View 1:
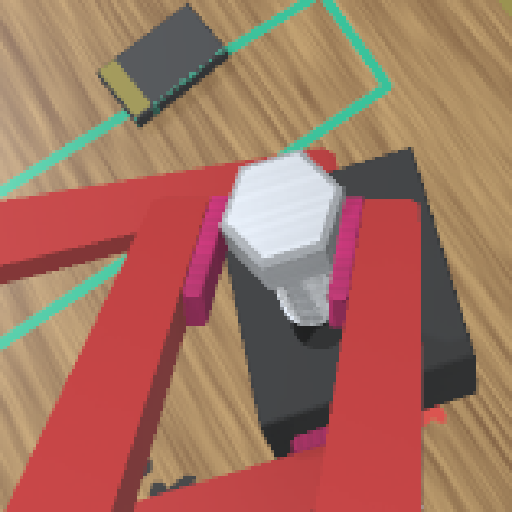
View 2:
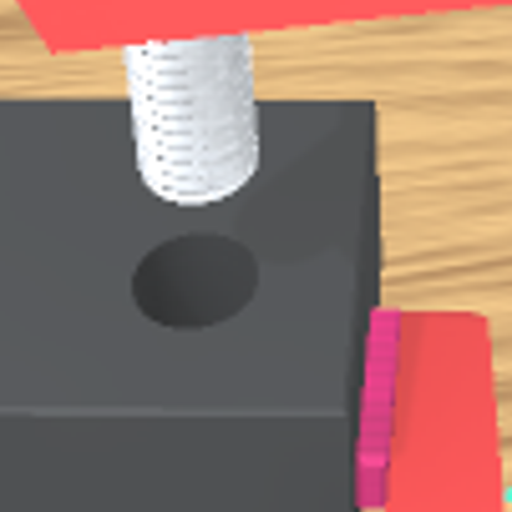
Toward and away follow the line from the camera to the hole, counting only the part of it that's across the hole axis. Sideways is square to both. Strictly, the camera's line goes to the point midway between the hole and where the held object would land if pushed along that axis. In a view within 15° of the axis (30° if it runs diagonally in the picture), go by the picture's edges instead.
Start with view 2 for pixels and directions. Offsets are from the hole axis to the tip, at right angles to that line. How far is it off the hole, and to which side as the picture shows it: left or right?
1.1 mm to the right
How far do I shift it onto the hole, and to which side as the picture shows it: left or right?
1.1 mm to the left
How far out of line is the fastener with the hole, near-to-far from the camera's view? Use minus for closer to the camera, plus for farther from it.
-0.7 mm
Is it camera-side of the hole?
Yes.
